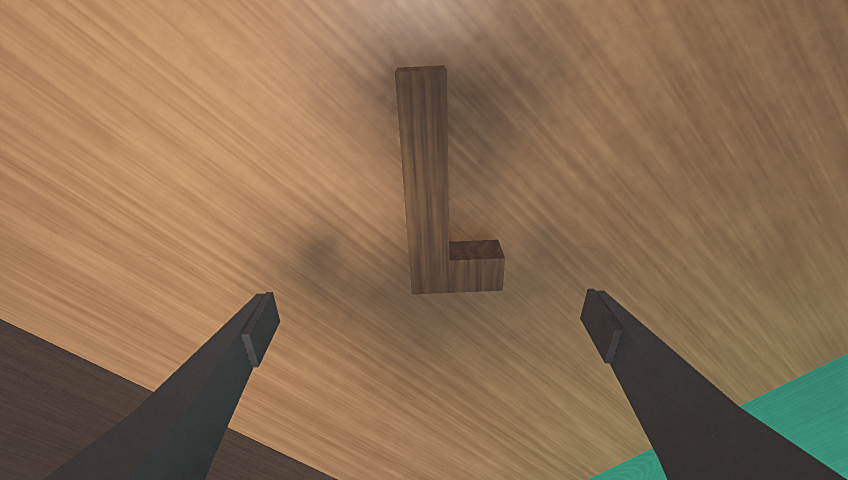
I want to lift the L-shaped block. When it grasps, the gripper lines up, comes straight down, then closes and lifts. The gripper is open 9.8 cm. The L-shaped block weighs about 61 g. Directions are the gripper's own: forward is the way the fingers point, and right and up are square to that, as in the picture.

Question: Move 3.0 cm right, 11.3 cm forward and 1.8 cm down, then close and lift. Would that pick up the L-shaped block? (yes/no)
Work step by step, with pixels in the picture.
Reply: Open fingertips: [395, 210] and [556, 208]
Their height above the table: 1.4 cm
Way in: clear.
The fingers overlap it by 0.9 cm from their tips.
Width at the pads: 2.4 cm
Once gripped, the pads press on it head-on.
Weight: about 61 g
Center of mass: [437, 208], 0.6 cm horizontally from the middle of where it's gripped
The pads can hold that.
Answer: yes
